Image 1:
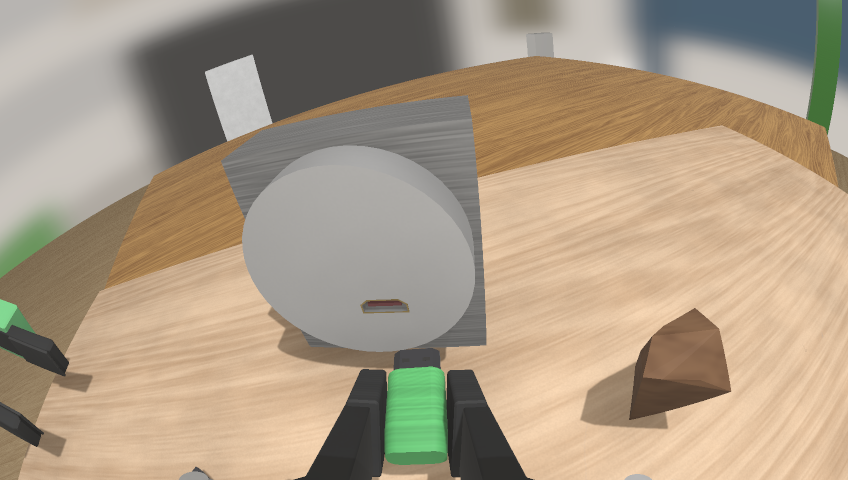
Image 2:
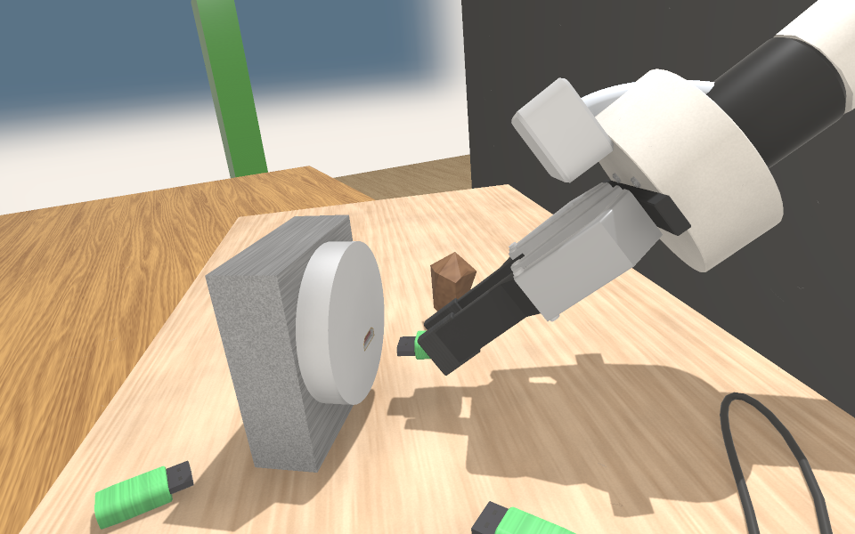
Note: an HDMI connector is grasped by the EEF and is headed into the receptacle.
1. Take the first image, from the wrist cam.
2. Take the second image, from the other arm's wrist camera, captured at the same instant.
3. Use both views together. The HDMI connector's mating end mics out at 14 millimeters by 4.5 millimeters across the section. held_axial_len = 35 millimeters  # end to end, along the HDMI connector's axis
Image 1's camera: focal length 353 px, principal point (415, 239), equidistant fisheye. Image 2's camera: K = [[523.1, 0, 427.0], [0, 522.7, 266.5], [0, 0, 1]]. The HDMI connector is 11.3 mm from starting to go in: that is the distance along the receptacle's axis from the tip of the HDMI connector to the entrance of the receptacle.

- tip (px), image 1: (417, 352)
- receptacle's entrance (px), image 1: (384, 306)
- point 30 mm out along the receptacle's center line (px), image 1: (365, 386)
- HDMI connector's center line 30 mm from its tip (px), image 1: (416, 441)
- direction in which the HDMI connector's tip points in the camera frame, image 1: [0.01, -0.57, 0.82]
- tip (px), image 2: (399, 345)
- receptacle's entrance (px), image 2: (368, 337)
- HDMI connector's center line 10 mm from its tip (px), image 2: (418, 344)
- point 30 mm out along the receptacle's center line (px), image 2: (430, 339)
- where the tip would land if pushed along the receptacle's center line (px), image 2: (377, 344)
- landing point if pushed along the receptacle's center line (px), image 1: (420, 325)
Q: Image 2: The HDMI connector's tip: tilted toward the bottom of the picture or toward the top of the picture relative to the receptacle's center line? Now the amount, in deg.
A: down, 3°
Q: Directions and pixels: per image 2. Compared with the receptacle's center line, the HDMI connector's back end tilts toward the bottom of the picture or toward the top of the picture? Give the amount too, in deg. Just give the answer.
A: up, 3°
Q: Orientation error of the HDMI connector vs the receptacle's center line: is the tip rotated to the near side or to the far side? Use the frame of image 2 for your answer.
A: near side
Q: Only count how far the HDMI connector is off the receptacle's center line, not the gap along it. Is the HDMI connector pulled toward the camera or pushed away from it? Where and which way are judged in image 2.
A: pushed
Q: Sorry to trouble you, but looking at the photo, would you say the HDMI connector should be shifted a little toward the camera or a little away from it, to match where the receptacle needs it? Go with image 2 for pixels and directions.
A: toward
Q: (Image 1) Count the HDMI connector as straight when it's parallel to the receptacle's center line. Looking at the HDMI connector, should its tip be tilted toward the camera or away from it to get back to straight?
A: toward
